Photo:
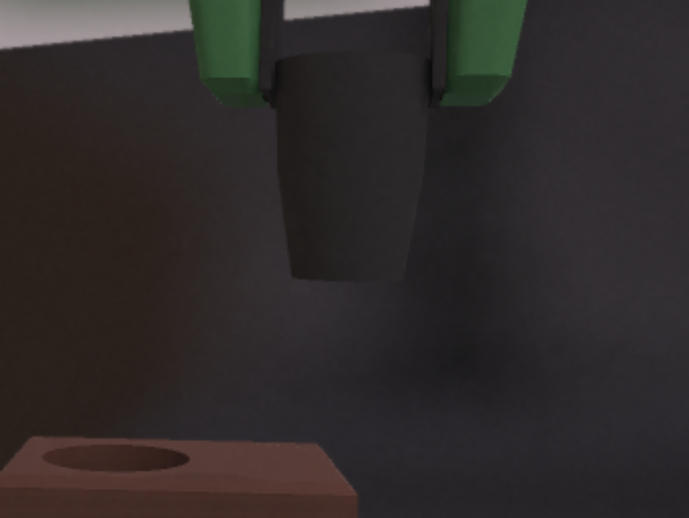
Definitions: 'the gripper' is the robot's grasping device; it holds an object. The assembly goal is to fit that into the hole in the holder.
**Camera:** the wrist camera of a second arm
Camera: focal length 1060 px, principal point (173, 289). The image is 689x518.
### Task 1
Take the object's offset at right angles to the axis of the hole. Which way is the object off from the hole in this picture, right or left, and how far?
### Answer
Right, 24 mm
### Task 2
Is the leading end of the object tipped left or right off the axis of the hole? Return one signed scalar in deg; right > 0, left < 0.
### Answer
0
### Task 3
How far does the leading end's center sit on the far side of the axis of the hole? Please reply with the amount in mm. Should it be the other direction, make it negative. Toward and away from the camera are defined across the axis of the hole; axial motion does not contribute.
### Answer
1
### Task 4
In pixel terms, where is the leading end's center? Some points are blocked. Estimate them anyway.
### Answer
(346, 278)
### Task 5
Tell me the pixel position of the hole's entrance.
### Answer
(116, 457)
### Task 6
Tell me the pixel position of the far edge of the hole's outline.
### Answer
(123, 444)
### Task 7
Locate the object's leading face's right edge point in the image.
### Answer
(402, 279)
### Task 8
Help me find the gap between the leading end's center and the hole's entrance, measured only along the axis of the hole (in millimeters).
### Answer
20 mm
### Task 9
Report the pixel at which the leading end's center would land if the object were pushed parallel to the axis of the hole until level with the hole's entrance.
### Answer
(341, 462)
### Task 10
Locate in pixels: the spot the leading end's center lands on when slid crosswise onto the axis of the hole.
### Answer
(120, 273)
